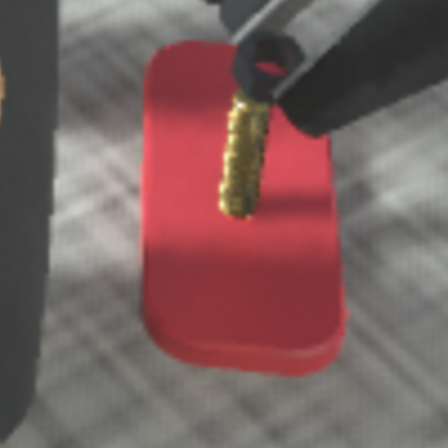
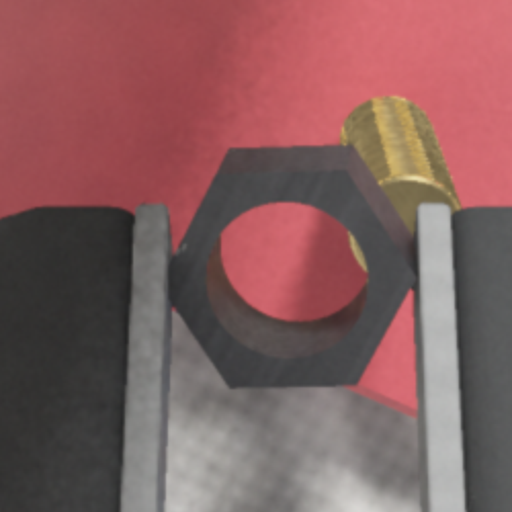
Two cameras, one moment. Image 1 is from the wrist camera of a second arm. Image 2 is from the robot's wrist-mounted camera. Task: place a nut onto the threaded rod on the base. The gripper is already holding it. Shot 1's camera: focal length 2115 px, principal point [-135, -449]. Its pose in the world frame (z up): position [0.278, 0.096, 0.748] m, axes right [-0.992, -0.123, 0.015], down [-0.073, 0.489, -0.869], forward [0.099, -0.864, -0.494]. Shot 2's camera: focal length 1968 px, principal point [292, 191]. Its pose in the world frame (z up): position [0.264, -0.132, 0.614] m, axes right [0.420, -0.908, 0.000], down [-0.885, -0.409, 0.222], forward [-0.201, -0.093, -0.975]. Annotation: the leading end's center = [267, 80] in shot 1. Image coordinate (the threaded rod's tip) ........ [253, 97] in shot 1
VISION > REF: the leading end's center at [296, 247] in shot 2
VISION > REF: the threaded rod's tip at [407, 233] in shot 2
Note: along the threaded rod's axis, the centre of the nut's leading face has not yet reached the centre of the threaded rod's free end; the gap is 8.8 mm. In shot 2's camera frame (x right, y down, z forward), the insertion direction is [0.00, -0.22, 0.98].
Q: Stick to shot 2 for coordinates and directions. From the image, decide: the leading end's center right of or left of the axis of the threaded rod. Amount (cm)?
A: left, 0.6 cm
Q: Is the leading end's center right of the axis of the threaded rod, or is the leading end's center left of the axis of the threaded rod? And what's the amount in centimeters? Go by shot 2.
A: left, 0.6 cm
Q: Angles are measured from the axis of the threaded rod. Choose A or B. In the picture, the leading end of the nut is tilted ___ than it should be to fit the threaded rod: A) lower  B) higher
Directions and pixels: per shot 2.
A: B
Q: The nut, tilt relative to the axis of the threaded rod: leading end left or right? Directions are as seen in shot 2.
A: right
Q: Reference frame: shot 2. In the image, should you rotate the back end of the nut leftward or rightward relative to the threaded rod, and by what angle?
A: Rightward, 5°
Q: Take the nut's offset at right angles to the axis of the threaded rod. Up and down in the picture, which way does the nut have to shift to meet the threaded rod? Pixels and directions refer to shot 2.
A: Down
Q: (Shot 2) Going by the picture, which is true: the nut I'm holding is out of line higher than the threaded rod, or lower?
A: higher
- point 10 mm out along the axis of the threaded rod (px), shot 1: [260, 47]
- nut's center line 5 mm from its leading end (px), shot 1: [273, 56]
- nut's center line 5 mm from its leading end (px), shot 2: [287, 280]
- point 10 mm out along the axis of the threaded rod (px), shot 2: [420, 287]
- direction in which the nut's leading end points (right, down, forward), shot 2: [0.09, -0.25, 0.96]
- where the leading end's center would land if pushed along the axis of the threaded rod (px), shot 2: [296, 203]
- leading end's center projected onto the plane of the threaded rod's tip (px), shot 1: [261, 124]
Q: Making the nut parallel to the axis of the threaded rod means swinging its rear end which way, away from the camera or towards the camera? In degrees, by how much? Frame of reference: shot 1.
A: away, 3°
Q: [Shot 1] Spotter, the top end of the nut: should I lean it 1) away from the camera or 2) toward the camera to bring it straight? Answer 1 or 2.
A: 1
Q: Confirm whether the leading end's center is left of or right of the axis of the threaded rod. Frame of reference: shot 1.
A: right
